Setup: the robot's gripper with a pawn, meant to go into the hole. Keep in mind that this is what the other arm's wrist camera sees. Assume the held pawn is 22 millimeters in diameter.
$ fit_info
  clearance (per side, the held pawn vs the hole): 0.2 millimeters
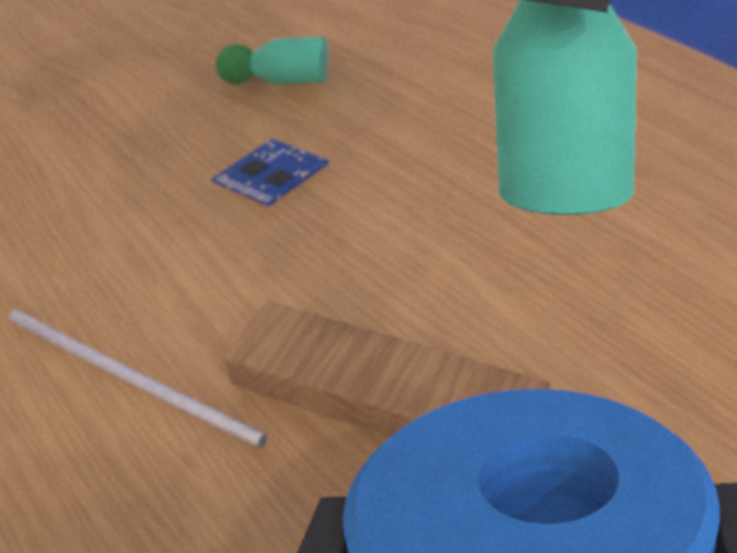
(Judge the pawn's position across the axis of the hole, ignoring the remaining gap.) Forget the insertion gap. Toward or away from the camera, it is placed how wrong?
Too far away from the camera
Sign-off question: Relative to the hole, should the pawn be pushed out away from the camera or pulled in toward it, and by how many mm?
In toward the camera, 26.4 mm
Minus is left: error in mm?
3.4 mm
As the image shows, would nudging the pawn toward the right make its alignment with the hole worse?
Yes
